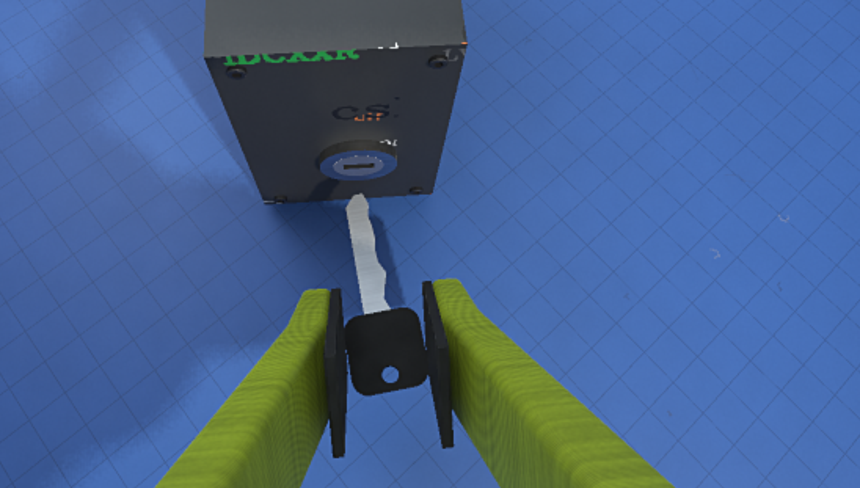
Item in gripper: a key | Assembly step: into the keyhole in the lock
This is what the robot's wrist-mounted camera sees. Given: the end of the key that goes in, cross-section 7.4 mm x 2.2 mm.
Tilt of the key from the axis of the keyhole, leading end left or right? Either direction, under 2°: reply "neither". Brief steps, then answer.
Leading end at [358, 195]
30 mm back along its center line: [378, 309]
If it were straight, that would be at [365, 310]
The difference has a component of 13.3 px right
At about 4.09 px/mm, that's 13.3 / 4.09 = 3.3 mm
Its rear end leans asin(3.3 / 30) = 6° that way, so its leading end points left
Answer: left
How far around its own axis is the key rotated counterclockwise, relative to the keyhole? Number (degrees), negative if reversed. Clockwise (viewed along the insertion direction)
2
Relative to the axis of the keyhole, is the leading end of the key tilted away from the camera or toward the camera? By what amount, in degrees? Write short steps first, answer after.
Leading end at [358, 195]
30 mm back along its center line: [378, 309]
If it were straight, that would be at [365, 310]
The difference has a component of 0.2 px away from the camera
At about 0.8 px/mm, that's 0.2 / 0.8 = 0.2 mm
Its rear end leans asin(0.2 / 30) = 0° that way
Answer: 0°
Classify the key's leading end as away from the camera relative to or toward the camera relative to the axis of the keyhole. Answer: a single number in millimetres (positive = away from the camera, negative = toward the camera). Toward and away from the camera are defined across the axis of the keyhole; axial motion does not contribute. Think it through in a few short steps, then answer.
Leading end at [358, 195], keyhole at [358, 166]
Gap along the axis ≈ 8.6 mm
Pushed straight in, it lands at [356, 165]
Its miss has a component of 0.7 px toward the camera
Scale that way ≈ 1.45 px/mm
Offset = 0.7 / 1.45 = 0.5 mm
Answer: -0.5
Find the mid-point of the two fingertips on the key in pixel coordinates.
[384, 327]
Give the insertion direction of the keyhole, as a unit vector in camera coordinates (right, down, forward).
[-0.08, -0.91, 0.40]
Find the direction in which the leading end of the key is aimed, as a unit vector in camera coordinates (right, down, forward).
[-0.19, -0.91, 0.38]
